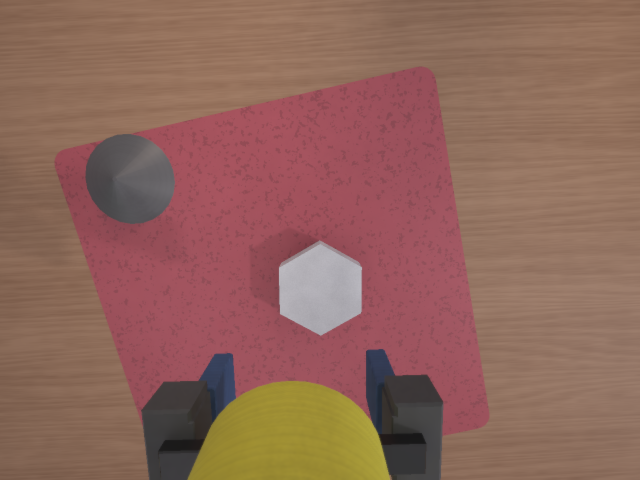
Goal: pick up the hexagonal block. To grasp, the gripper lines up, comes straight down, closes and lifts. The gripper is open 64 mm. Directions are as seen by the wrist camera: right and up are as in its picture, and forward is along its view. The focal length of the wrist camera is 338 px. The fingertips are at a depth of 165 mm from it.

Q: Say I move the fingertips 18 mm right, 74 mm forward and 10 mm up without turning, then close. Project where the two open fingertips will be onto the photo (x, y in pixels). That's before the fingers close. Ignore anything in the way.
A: (286, 320) and (376, 318)

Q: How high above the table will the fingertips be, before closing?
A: 13 mm

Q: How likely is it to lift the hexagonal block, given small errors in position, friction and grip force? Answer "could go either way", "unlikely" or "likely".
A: unlikely
